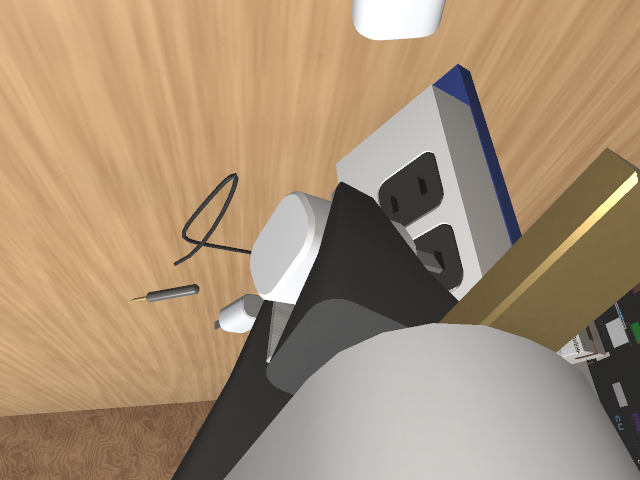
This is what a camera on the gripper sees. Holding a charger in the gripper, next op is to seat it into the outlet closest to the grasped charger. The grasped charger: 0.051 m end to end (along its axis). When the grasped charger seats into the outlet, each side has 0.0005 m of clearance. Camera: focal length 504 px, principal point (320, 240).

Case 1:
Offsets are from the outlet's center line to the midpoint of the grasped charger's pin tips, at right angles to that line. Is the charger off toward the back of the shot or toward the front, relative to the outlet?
Toward the front

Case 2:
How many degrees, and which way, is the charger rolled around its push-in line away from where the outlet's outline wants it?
22.0° counterclockwise.

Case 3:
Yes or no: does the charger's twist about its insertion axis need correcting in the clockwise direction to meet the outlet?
Yes

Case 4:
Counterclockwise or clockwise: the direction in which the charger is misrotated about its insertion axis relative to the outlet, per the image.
counterclockwise

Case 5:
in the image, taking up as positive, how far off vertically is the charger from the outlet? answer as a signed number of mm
-3.3 mm

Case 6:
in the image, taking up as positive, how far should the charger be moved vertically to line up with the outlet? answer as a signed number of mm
+3.3 mm

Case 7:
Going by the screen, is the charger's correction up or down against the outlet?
The correction is up on the screen.
